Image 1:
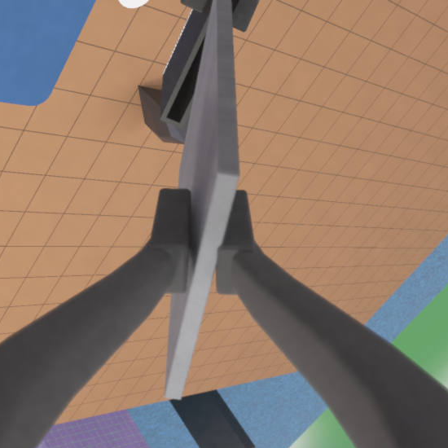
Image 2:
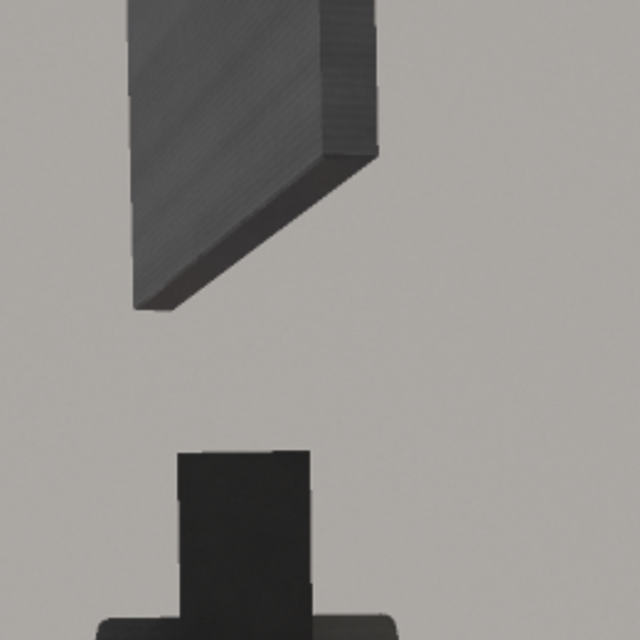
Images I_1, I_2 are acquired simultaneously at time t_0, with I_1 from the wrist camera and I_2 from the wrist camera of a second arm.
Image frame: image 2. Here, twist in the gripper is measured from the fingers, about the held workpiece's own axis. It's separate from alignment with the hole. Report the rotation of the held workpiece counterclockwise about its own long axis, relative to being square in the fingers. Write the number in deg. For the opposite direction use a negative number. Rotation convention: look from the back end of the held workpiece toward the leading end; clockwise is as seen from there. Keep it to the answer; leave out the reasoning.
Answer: -10
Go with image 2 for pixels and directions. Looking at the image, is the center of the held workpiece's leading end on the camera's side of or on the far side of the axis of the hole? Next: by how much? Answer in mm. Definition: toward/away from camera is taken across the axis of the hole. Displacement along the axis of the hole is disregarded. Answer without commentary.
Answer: Far side, 8 mm
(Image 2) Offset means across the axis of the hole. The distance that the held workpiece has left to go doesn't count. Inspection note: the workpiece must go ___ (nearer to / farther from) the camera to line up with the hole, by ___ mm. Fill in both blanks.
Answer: Nearer to, 8 mm
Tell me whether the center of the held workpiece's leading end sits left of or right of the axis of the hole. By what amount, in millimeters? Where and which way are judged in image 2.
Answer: 0 mm
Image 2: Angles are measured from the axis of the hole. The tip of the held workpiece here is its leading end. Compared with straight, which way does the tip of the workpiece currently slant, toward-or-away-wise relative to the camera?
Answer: Toward the camera
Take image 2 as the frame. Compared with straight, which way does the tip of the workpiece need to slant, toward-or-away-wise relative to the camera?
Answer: Away from the camera
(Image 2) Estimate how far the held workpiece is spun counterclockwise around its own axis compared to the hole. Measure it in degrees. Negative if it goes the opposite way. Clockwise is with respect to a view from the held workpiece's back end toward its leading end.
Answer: 14
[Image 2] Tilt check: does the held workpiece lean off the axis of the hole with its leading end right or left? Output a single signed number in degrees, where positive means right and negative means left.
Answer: 0
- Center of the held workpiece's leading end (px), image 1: (202, 83)
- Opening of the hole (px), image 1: (214, 34)
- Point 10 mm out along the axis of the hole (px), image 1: (215, 48)
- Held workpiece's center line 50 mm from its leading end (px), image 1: (199, 201)
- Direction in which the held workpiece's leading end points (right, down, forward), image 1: [0.01, -0.63, 0.78]
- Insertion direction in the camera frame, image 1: [-0.02, -0.56, 0.83]
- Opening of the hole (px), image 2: (243, 455)
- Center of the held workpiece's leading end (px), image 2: (235, 247)
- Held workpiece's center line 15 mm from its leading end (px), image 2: (230, 24)
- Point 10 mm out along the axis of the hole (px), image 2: (241, 298)
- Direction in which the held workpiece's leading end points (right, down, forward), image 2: [0.02, 1.00, 0.02]
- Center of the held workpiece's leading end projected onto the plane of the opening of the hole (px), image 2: (238, 456)
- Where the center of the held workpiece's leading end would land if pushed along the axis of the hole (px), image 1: (201, 63)
